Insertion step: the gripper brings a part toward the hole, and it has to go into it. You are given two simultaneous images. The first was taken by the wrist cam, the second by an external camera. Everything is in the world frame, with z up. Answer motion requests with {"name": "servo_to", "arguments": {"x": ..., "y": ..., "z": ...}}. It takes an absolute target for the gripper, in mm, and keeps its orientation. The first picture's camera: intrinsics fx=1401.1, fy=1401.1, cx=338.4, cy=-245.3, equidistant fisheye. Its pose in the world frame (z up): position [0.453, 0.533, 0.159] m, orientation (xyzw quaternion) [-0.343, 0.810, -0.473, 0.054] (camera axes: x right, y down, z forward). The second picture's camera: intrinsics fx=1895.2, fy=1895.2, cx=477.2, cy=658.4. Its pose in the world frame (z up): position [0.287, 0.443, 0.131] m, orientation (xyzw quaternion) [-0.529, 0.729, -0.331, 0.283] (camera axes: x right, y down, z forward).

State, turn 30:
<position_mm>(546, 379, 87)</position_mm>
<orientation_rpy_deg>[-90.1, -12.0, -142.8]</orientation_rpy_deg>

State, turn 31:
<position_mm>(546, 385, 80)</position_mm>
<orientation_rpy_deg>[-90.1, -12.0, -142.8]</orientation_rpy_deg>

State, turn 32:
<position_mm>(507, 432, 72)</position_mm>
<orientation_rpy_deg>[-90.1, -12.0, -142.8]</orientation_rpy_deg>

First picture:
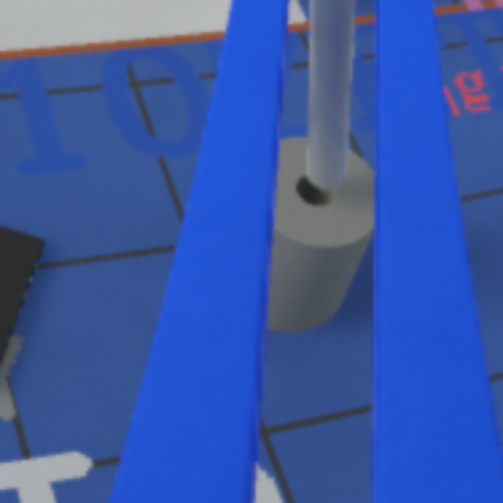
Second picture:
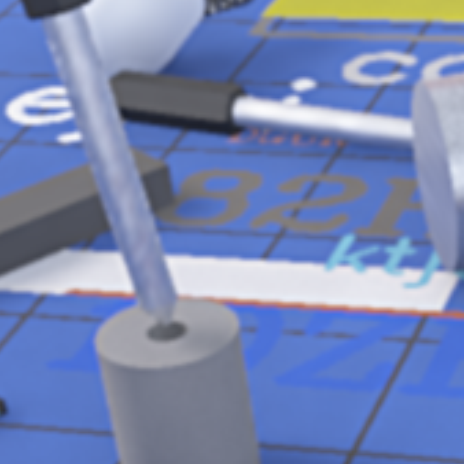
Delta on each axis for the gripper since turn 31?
(-39, 47, -8)
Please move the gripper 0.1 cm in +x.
{"name": "servo_to", "arguments": {"x": 508, "y": 432, "z": 72}}
